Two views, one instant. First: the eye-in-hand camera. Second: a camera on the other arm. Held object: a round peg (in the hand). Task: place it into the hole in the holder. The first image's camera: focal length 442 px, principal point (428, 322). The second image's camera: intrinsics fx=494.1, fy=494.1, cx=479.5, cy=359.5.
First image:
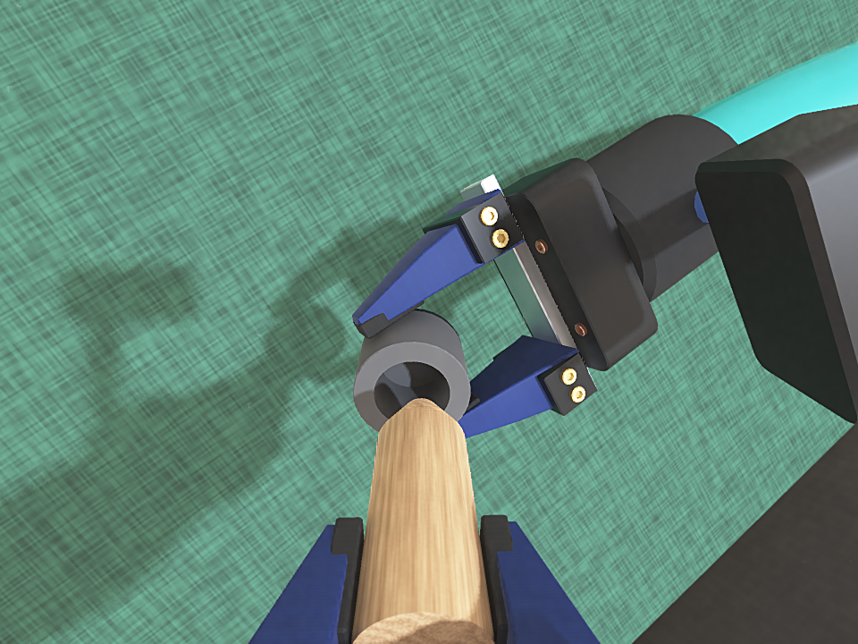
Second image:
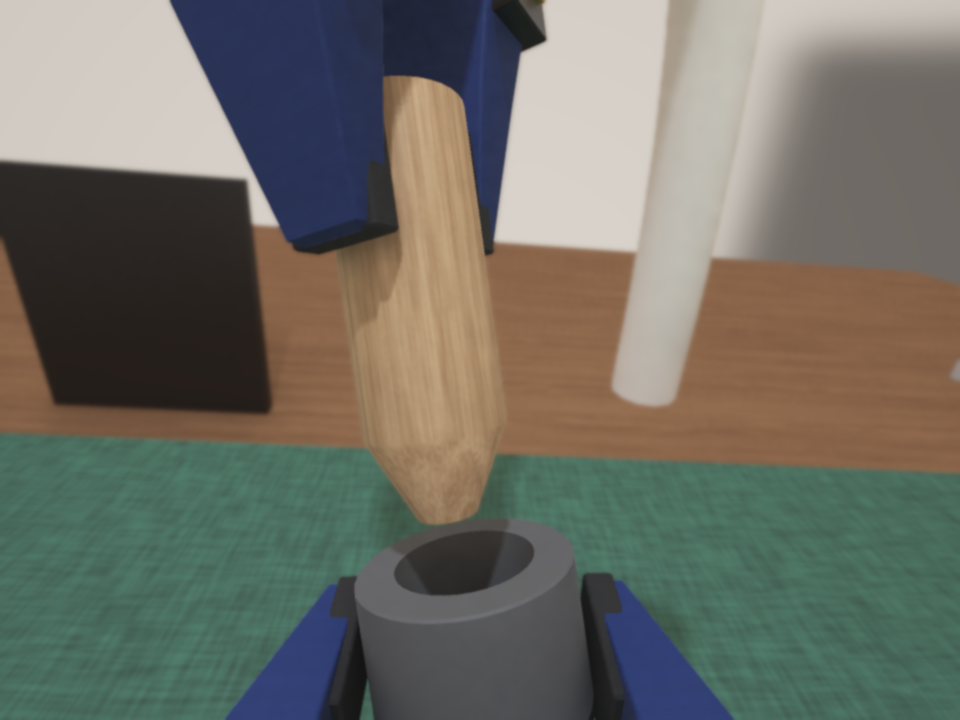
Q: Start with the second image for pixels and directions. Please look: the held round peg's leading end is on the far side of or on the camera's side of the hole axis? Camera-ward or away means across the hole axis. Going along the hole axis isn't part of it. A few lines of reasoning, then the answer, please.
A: The second image: leading end at (447, 513), hole at (464, 558)
The first image: leading end at (421, 412), hole at (412, 394)
Let g be the gap along the axis, d the offset away from the second image's camera, and s the offset to the right in the second image
s ≈ -1.7 mm
In the second image it looks 7.8 mm out along the axis: 0.92 g + 0.39 d = 7.8
In the first image it looks 2.8 mm across the axis (right is positive): -0.82 d - 0.58 s = 2.8
Solving: g = 9.4 mm, d = -2.2 mm
=> Camera's side
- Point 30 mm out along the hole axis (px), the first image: (411, 458)
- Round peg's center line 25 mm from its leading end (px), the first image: (421, 470)
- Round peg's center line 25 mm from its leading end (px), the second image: (427, 370)
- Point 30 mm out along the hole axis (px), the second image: (440, 393)
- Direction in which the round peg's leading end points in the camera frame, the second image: [0.14, 0.99, 0.02]
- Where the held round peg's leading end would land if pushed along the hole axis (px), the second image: (455, 565)
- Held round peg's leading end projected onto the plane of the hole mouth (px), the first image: (420, 394)
